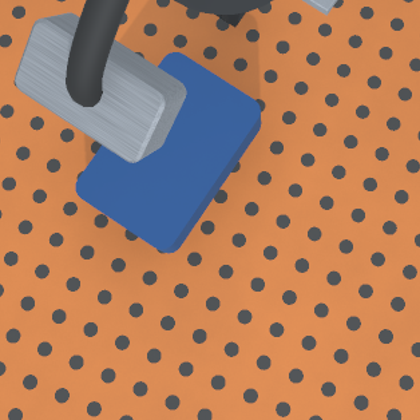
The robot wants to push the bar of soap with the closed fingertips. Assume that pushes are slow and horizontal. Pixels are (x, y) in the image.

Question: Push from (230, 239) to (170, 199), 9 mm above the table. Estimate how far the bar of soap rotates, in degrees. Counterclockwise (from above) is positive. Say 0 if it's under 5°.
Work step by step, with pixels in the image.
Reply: In the image, it goes mostly left.
The center of mass is at (172, 154).
The push's line passes below the center of mass.
Pushing left, below the center of mass, turns it clockwise.
Answer: -17
